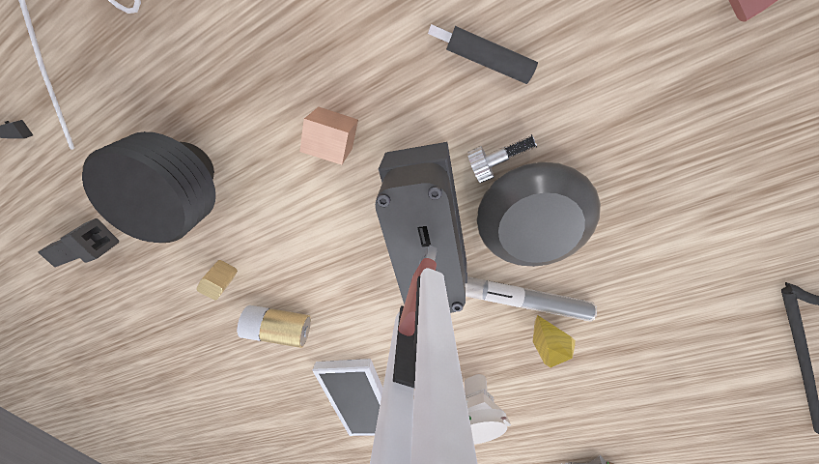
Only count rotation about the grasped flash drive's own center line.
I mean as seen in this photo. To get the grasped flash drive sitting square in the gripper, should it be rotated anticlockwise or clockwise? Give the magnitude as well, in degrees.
0 degrees
